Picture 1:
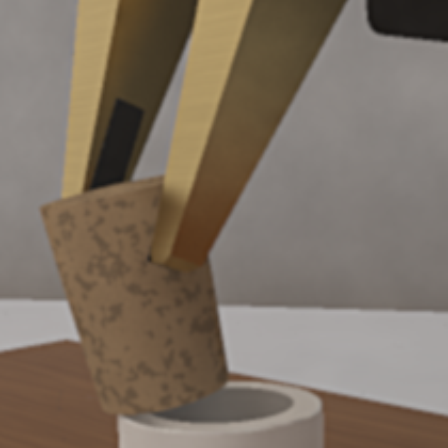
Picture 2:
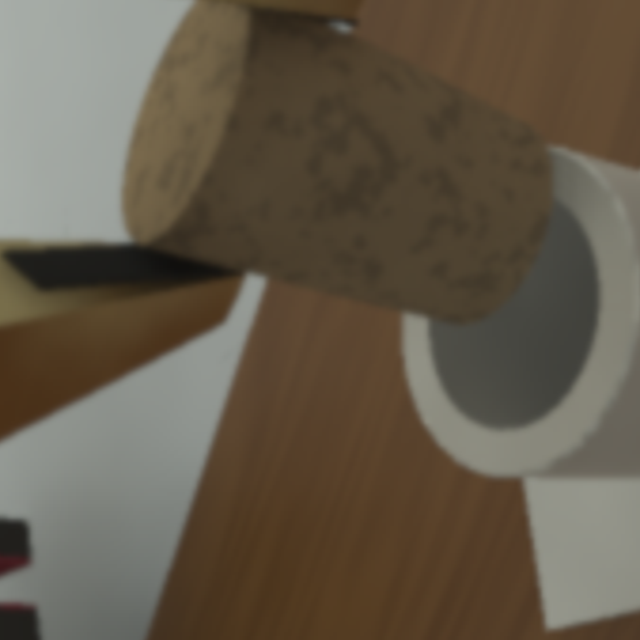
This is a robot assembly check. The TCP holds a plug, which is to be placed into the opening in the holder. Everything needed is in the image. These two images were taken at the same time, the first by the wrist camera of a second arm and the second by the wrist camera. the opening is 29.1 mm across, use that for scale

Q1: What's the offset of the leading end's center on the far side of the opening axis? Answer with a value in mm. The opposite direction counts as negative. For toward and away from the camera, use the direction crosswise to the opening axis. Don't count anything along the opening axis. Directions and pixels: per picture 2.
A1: +5

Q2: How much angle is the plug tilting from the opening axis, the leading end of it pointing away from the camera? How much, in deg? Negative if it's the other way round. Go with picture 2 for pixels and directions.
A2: -8.0

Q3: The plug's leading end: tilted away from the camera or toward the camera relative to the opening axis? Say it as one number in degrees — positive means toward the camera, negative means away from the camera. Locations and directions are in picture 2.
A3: +8.0
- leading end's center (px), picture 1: (165, 391)
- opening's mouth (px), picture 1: (220, 403)
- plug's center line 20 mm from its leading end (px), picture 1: (142, 294)
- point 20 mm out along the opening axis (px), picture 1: (216, 303)
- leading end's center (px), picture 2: (482, 221)
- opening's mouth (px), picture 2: (508, 309)
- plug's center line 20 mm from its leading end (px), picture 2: (343, 169)
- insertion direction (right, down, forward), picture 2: [0.83, 0.18, 0.53]
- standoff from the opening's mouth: 3 mm
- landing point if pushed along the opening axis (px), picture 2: (497, 224)
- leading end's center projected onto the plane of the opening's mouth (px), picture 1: (166, 403)

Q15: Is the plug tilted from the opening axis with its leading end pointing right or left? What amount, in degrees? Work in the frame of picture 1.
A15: right, 10.5 deg

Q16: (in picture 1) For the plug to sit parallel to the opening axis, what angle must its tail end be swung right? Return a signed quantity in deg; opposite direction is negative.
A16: +10.5
